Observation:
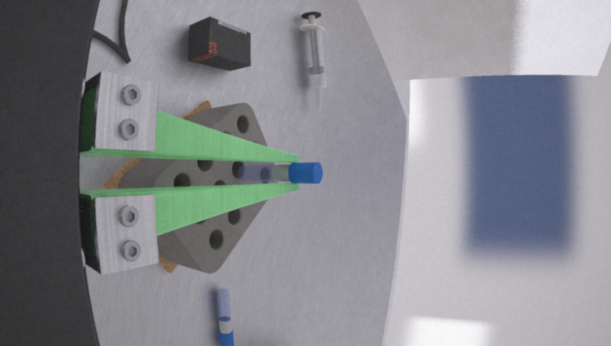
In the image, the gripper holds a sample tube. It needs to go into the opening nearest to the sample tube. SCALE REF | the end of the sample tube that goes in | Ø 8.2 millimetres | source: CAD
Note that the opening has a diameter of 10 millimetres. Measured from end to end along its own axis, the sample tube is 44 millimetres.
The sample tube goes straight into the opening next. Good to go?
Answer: Not yet. Shift the sample tube 2.0 mm toward the top of the picture. Then push it straight in.
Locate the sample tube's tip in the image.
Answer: (242, 172)
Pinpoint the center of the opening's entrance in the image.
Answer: (238, 169)
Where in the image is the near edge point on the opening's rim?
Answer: (232, 169)
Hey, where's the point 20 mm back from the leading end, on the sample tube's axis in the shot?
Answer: (274, 173)
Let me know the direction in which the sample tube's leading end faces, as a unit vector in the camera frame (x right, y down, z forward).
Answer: [-0.88, 0.00, 0.48]
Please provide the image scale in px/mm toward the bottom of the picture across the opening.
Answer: 1.9
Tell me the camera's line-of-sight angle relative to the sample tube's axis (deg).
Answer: 50.0 deg
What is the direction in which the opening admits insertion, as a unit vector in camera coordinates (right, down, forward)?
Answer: [-0.88, 0.00, 0.48]
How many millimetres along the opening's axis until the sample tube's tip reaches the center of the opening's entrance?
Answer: 2.8 mm
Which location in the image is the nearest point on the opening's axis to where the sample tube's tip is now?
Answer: (242, 169)
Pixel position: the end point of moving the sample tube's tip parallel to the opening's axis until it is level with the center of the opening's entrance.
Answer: (238, 172)
